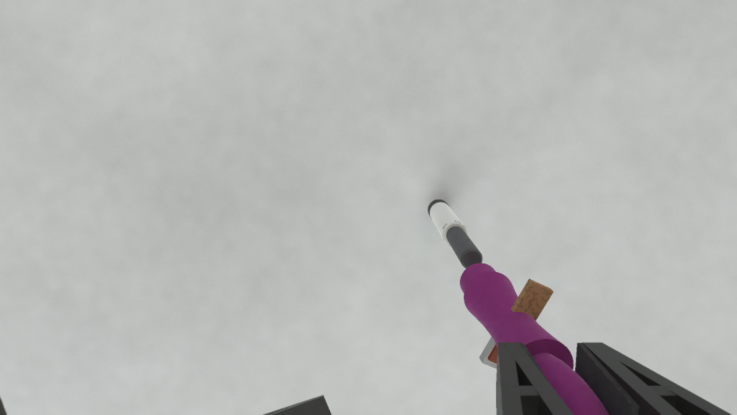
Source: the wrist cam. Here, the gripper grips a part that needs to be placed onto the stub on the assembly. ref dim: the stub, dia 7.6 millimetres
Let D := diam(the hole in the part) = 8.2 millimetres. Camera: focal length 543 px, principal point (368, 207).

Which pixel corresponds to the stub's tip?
(471, 259)

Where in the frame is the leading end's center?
(478, 280)

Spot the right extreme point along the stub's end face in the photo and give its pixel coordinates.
(480, 259)

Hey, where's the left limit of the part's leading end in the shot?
(459, 281)

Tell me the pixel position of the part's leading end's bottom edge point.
(477, 298)

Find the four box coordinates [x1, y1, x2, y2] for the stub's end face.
[462, 250, 480, 268]

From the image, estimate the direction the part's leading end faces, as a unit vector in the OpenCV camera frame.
[-0.09, -0.27, 0.96]

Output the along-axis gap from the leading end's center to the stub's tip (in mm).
9.4

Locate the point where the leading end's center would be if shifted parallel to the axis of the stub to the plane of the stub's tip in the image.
(472, 271)

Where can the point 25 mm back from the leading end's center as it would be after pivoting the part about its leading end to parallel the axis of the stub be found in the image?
(496, 309)

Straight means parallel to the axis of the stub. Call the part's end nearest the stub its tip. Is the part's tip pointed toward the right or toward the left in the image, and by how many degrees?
Toward the left, 5.1°

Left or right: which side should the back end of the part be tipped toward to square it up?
Left

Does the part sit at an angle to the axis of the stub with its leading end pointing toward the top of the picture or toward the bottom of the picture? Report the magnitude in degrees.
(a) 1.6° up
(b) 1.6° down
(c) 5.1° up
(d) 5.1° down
c

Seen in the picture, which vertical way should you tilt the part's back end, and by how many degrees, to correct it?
Up, 5.1°

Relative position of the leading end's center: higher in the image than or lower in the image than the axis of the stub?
lower

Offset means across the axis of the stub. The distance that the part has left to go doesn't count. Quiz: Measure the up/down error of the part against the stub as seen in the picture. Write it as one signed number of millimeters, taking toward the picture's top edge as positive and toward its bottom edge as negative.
-4.3 mm

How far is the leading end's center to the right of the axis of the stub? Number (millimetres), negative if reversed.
0.5
